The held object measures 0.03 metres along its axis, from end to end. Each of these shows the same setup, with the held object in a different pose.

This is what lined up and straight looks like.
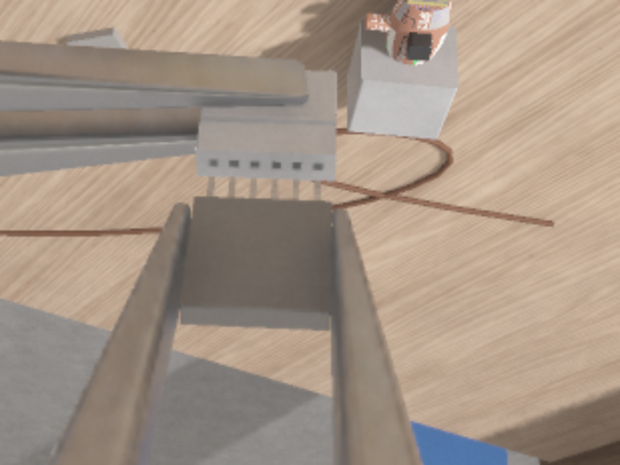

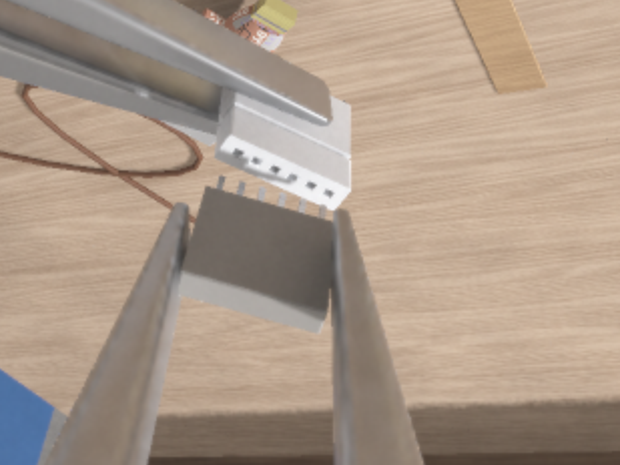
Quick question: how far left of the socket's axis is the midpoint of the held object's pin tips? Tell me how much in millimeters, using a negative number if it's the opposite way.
2

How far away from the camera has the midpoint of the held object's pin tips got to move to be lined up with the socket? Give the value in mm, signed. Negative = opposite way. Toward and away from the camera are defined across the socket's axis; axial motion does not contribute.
-1

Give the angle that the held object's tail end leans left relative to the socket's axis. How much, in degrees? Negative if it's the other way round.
4

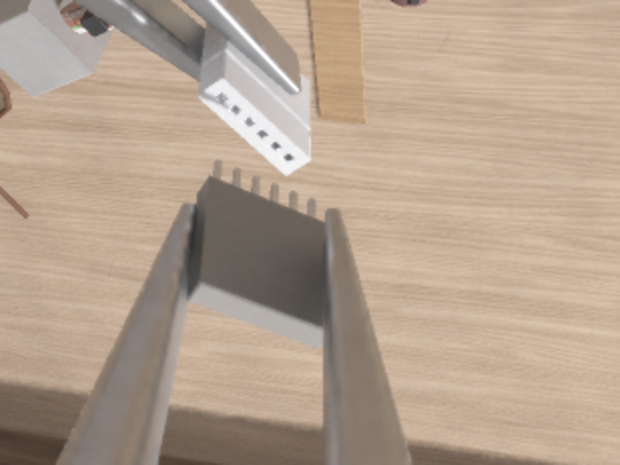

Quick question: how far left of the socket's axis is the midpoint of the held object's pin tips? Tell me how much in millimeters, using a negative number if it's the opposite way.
-2

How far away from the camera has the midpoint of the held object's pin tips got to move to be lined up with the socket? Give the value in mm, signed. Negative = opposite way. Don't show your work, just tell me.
-1

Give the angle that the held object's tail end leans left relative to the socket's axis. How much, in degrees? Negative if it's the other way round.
0

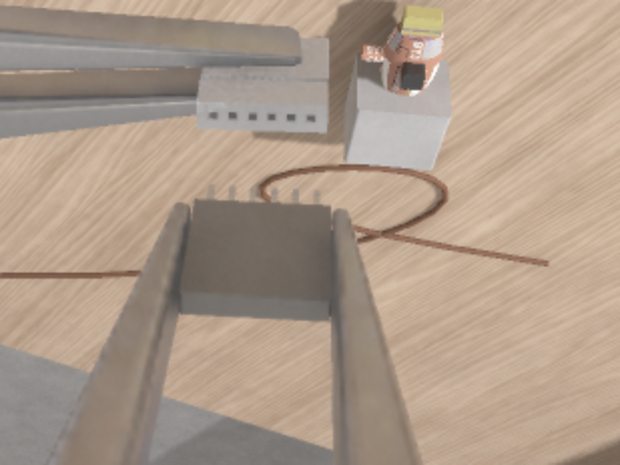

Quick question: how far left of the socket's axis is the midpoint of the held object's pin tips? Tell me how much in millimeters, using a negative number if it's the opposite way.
-1

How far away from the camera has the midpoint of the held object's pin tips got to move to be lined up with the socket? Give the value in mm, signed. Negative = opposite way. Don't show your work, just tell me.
-1

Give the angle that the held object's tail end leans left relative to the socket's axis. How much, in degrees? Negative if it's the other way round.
0

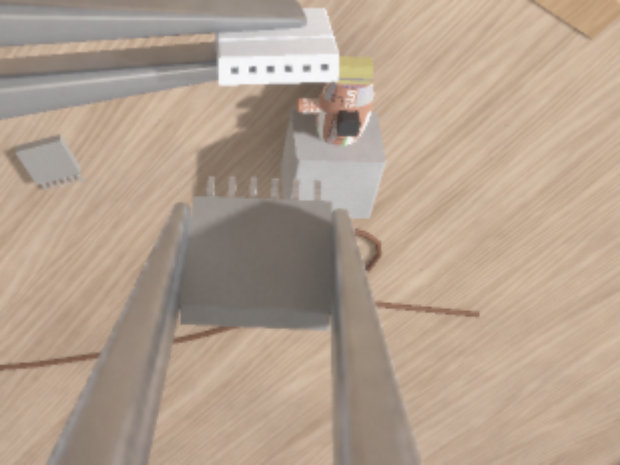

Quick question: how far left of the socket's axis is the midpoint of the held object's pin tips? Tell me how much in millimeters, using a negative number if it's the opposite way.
6

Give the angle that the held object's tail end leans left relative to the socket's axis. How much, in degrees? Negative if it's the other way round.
9

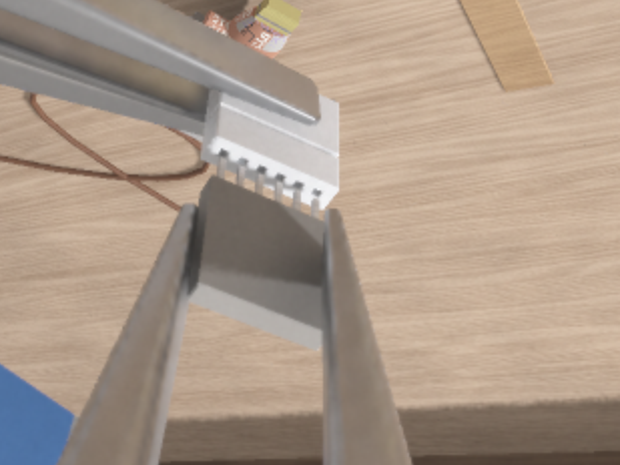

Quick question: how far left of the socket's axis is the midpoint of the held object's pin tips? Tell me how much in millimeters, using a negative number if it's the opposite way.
0

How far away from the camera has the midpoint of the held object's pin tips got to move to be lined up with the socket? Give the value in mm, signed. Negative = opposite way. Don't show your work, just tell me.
0

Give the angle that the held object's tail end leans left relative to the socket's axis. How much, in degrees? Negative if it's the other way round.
0

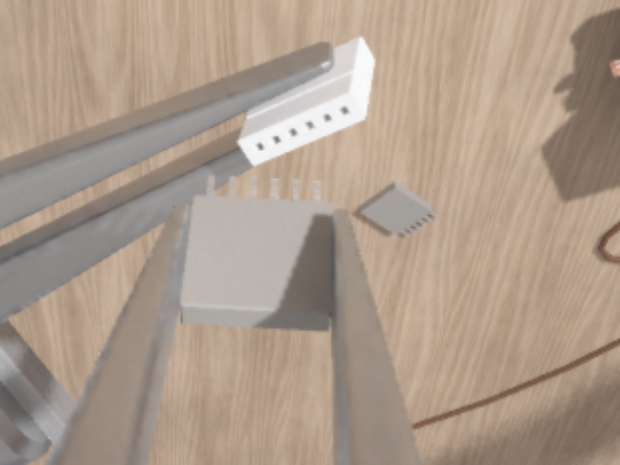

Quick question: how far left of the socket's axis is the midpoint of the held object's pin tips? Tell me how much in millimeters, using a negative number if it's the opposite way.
4

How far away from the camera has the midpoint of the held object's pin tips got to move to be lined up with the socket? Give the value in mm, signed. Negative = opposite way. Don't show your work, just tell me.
0

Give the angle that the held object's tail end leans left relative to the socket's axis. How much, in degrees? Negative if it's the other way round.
-8

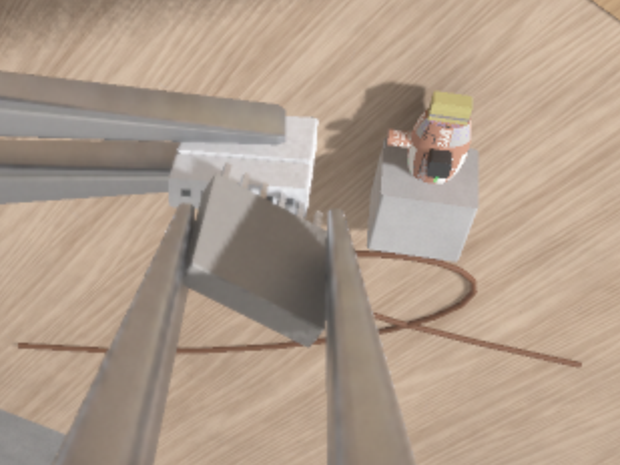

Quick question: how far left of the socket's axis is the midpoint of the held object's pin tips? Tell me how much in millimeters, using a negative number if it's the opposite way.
-6

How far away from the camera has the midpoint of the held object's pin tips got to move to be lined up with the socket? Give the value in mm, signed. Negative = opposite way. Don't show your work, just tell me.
3

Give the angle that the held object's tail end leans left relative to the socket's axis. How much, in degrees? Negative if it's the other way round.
0
